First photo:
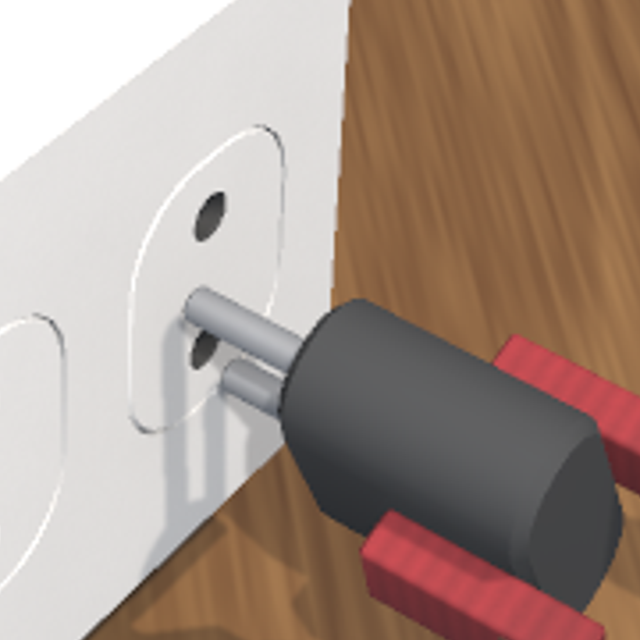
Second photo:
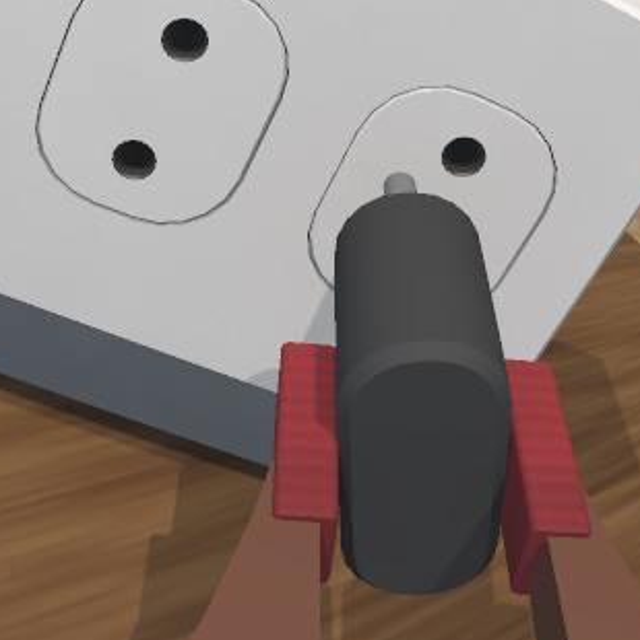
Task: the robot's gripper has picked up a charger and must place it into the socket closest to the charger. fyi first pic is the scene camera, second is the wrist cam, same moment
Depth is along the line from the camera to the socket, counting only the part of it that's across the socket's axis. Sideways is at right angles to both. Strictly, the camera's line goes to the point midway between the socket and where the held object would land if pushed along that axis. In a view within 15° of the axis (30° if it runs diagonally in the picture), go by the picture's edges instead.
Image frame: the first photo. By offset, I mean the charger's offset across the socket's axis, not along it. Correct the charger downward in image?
No
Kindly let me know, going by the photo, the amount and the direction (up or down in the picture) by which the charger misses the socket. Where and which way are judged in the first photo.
Down, 5.5 mm
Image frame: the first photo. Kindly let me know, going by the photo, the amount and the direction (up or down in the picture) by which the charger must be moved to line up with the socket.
Up, 5.5 mm
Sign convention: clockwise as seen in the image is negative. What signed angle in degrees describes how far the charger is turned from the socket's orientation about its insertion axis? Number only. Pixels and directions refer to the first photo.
27
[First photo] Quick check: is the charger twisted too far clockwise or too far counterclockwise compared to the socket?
counterclockwise
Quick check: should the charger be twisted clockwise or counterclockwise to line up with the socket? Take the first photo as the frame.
clockwise
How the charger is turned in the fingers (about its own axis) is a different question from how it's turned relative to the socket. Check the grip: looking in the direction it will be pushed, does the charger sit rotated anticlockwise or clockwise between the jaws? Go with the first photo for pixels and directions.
It sits rotated anticlockwise between the jaws.
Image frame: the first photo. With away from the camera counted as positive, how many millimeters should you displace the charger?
-2.1 mm
